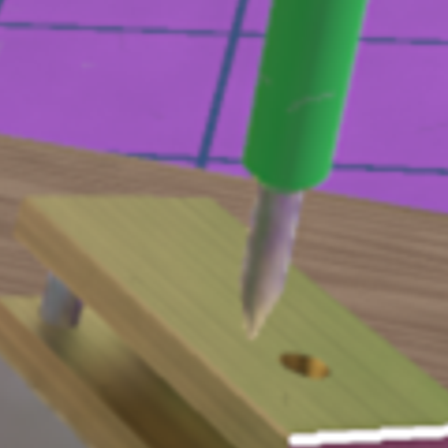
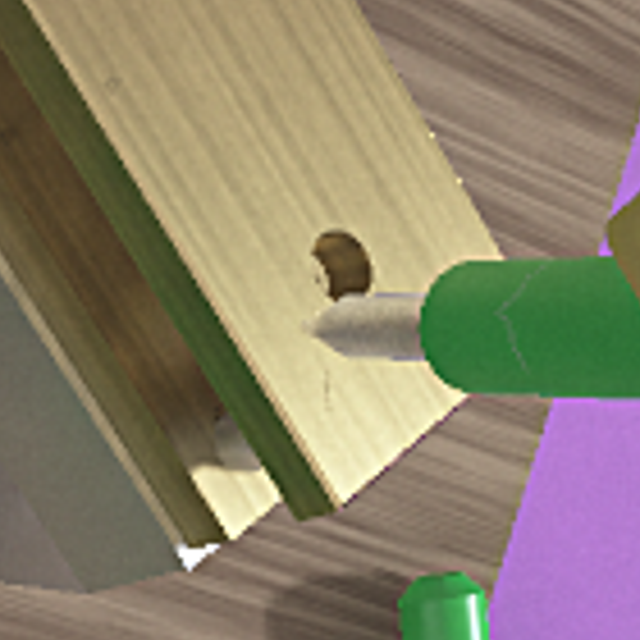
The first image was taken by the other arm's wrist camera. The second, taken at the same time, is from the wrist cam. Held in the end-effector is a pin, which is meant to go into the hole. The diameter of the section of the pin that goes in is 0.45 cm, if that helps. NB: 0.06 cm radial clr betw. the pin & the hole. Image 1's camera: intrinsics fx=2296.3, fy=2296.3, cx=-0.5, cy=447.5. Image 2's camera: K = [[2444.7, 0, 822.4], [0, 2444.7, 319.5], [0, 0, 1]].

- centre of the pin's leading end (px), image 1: (250, 337)
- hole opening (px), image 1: (304, 365)
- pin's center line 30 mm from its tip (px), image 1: (301, 83)
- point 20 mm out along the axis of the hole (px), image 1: (361, 191)
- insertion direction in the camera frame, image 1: [-0.23, 0.86, 0.46]
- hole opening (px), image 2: (341, 267)
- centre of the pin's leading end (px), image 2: (304, 326)
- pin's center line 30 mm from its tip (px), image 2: (559, 327)
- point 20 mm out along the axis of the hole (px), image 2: (523, 200)
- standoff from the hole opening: 4.1 mm
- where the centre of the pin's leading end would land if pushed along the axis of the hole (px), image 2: (268, 338)
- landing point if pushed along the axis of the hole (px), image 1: (239, 372)
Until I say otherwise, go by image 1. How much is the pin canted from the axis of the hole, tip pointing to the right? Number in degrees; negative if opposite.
+5
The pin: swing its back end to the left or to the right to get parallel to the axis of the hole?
right
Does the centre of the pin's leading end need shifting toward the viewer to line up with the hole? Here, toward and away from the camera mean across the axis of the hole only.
no
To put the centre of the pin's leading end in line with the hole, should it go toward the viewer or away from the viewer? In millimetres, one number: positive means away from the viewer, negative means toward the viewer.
+6.9
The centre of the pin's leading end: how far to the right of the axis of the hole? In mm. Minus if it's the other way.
-6.2
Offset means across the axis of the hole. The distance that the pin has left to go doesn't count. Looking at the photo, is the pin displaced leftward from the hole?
Yes
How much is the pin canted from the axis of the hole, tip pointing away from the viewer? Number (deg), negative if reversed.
+14
